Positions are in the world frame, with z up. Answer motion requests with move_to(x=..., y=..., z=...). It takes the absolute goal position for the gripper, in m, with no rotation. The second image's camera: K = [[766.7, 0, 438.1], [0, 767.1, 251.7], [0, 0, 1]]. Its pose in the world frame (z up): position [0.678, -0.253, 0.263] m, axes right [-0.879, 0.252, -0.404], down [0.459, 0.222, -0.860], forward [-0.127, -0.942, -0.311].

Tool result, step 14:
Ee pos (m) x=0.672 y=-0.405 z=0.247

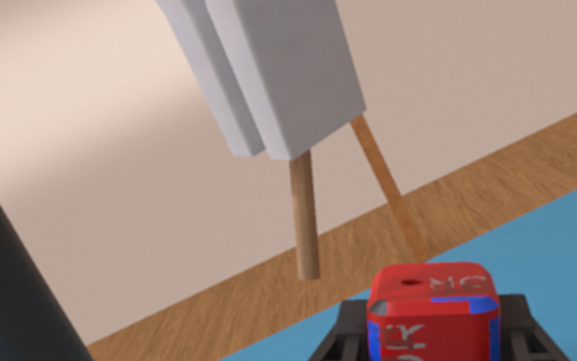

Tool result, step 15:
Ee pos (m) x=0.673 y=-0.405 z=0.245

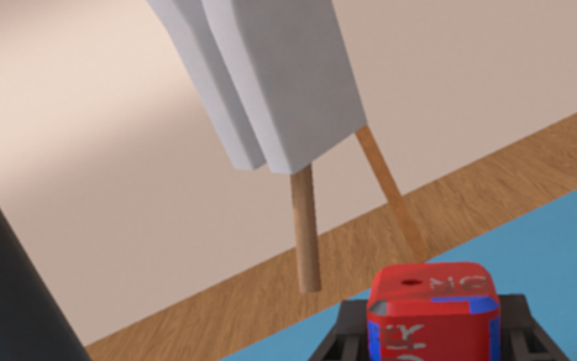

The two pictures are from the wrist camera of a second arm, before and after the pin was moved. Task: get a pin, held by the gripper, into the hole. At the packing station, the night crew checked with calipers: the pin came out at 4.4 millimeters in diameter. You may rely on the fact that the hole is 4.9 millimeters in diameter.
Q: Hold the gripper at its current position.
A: move_to(x=0.673, y=-0.405, z=0.245)
